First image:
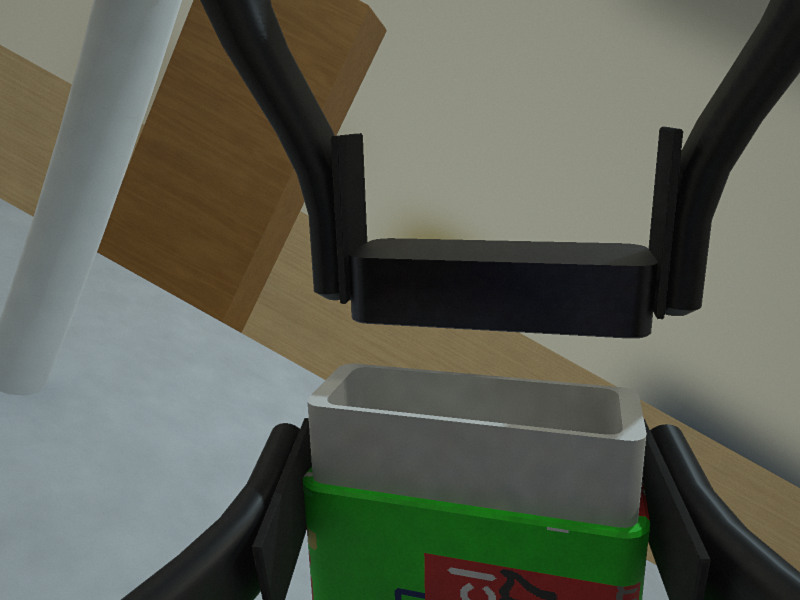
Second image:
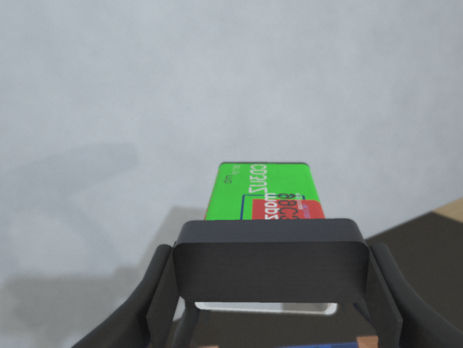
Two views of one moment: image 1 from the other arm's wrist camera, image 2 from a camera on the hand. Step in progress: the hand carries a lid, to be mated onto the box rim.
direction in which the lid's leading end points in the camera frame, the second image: [0.08, -0.39, 0.92]
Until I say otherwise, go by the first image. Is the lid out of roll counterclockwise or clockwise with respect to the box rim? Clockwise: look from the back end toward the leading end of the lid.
counterclockwise
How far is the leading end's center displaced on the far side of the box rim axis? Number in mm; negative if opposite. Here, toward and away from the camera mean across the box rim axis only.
+25.7
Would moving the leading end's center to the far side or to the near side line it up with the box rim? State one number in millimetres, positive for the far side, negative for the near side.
-25.7
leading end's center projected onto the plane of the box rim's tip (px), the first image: [496, 346]
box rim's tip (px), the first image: [471, 396]
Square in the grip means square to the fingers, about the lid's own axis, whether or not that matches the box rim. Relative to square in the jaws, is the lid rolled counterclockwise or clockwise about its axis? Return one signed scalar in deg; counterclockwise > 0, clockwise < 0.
0
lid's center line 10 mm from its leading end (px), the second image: [268, 265]
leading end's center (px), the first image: [496, 314]
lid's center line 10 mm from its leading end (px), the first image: [497, 268]
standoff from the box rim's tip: 7.2 mm
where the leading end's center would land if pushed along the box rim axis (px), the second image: [267, 236]
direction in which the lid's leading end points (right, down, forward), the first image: [0.02, 0.96, 0.27]
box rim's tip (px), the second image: [264, 292]
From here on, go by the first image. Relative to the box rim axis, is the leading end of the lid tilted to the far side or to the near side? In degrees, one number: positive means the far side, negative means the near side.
-1
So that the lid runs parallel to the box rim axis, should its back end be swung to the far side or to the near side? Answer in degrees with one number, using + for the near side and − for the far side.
+1
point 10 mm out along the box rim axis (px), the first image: [472, 343]
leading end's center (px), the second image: [268, 247]
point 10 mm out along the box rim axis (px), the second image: [264, 311]
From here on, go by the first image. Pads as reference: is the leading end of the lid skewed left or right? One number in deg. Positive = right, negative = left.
0
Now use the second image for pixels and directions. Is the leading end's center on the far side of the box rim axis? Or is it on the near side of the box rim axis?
near side
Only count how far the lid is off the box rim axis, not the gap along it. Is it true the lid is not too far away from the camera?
Yes
